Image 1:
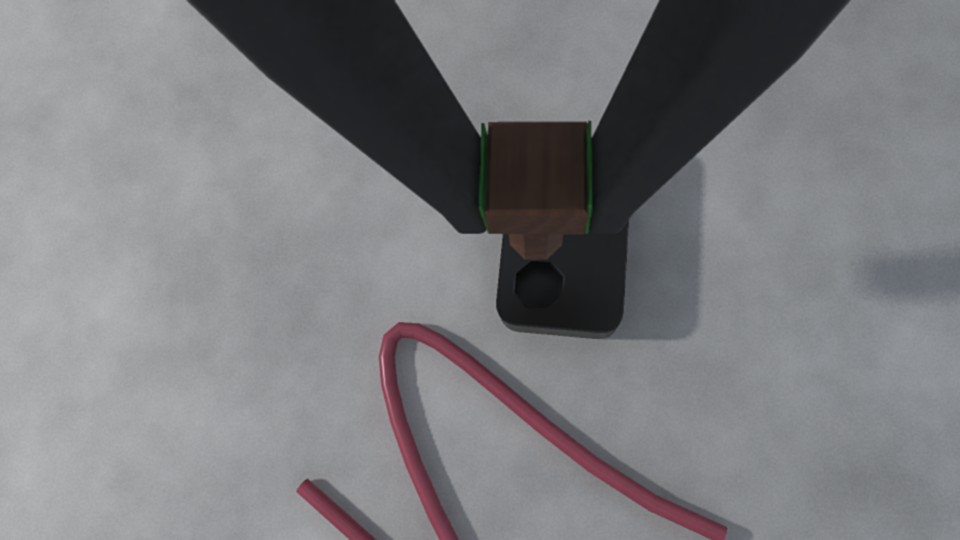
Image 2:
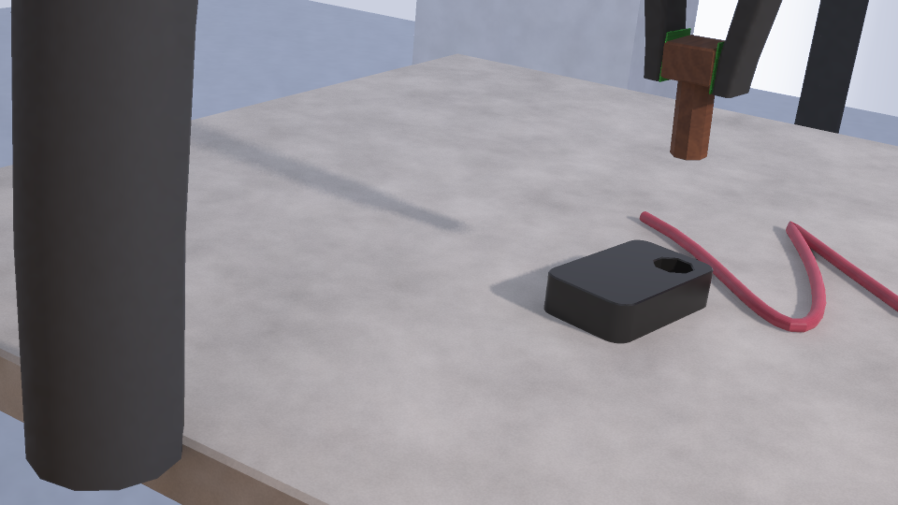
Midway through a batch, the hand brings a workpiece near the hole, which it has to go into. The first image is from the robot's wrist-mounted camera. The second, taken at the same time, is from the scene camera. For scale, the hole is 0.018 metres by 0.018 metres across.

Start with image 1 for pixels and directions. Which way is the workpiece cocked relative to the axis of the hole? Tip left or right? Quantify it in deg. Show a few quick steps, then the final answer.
Tip at [535, 235]
50 mm back along its center line: [536, 169]
If it were straight, that would be at [529, 179]
The difference has a component of 7.2 px right
At about 4.23 px/mm, that's 7.2 / 4.23 = 1.7 mm
Its upper end leans asin(1.7 / 50) = 2° that way, so its tip points left
So: 2° left
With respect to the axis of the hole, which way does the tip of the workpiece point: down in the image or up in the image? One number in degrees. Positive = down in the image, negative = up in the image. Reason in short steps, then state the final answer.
Tip at [535, 235]
50 mm back along its center line: [536, 169]
If it were straight, that would be at [529, 179]
The difference has a component of 9.6 px up in the image
At about 3.98 px/mm, that's 9.6 / 3.98 = 2.4 mm
Its upper end leans asin(2.4 / 50) = 3° that way, so its tip points down in the image
So: +3
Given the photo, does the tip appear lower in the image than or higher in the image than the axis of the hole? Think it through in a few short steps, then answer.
Tip at [535, 235], hole at [538, 284]
Gap along the axis ≈ 55.9 mm
Pushed straight in, it lands at [540, 274]
Its miss has a component of 9.9 px up in the image
Scale that way ≈ 2.57 px/mm
Offset = 9.9 / 2.57 = 3.9 mm
So: higher
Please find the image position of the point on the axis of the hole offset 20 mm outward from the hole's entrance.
[537, 272]
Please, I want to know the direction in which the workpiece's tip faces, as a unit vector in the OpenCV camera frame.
[0.07, 0.28, 0.96]
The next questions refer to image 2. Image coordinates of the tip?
[688, 155]
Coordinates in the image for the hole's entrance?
[673, 265]
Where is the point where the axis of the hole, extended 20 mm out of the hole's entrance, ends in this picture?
[680, 226]
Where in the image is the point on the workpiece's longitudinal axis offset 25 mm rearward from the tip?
[694, 102]
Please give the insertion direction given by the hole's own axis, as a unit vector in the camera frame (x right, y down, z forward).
[-0.08, 0.92, 0.38]
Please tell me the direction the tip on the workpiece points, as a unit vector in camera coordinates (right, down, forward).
[-0.03, 0.92, 0.39]
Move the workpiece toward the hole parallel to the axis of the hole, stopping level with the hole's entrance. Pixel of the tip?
[668, 266]
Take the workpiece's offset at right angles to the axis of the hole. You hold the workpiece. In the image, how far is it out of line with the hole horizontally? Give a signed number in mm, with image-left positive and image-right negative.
+2.1 mm
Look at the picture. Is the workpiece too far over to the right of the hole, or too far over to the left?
left
